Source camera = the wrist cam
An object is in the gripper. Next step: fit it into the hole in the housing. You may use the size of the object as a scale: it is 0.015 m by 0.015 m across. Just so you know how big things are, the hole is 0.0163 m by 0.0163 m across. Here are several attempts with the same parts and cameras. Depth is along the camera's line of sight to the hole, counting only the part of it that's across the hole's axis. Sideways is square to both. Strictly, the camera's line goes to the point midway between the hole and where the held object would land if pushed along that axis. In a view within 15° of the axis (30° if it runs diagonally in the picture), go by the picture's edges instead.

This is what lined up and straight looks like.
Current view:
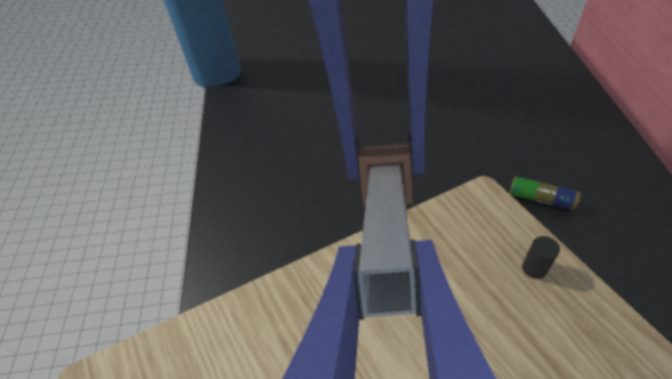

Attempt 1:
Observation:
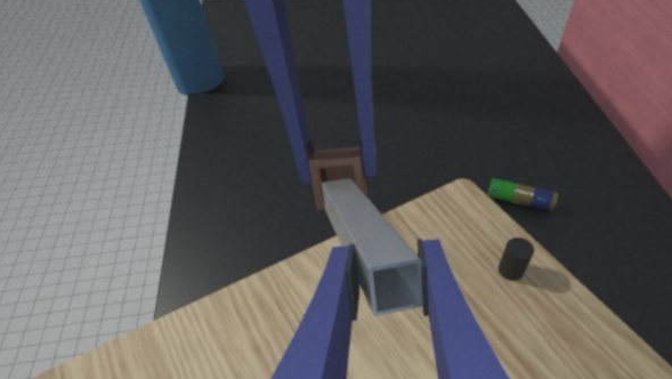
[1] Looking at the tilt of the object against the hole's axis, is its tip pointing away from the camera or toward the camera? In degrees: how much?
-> 8 degrees away

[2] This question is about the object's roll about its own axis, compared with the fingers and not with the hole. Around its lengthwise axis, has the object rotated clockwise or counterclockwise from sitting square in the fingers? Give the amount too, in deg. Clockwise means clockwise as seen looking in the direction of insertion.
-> 0 degrees
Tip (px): [338, 195]
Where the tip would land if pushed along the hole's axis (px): [339, 194]
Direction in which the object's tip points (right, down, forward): [-0.26, -0.40, 0.88]

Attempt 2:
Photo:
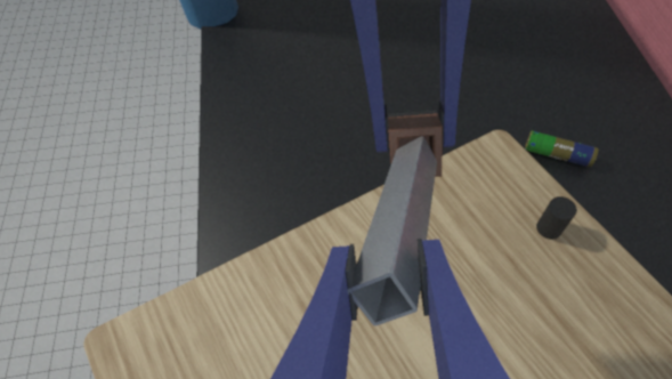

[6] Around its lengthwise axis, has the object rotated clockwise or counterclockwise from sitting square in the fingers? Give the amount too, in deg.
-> 27 degrees counterclockwise
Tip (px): [416, 156]
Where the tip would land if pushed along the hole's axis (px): [416, 154]
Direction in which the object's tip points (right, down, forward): [0.14, -0.59, 0.80]
